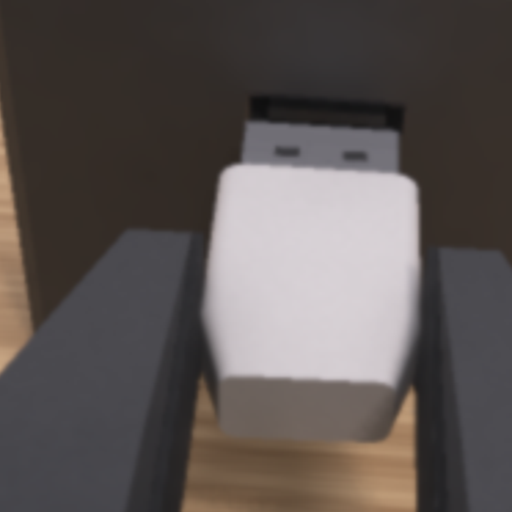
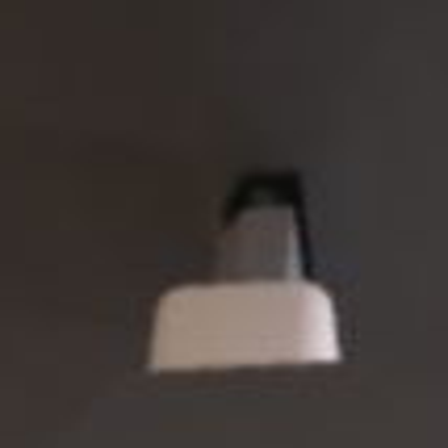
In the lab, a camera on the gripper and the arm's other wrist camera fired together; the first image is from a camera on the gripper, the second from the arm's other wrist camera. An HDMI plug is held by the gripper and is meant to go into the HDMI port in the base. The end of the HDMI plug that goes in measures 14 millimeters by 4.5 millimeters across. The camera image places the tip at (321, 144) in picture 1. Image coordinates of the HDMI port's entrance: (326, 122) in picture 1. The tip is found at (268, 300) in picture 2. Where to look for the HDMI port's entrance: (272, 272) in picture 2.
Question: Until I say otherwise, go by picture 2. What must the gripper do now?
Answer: It's lined up and straight, so guide it straight in.
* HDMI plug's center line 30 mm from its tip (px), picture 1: (307, 386)
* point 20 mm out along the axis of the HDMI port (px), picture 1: (318, 267)
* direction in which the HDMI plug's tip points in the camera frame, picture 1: [-0.03, -0.68, 0.73]
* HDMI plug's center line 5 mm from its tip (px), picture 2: (264, 352)
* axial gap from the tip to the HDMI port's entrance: 3.3 mm
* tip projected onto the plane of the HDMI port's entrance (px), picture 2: (271, 268)
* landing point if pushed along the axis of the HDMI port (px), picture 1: (323, 122)
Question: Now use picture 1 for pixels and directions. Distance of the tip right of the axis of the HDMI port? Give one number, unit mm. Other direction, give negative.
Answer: -0.4
